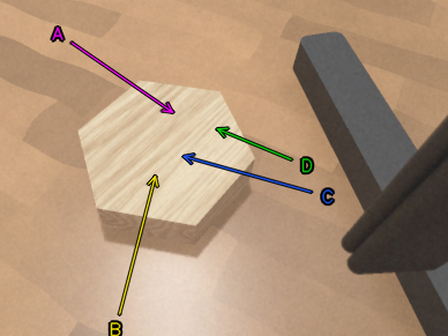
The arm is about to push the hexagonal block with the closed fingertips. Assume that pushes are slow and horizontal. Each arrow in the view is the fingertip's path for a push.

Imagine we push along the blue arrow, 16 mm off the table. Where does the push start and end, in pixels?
From [311, 191] to [183, 156]

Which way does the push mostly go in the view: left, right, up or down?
left

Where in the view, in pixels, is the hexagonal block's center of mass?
[165, 156]

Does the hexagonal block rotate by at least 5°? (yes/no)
no
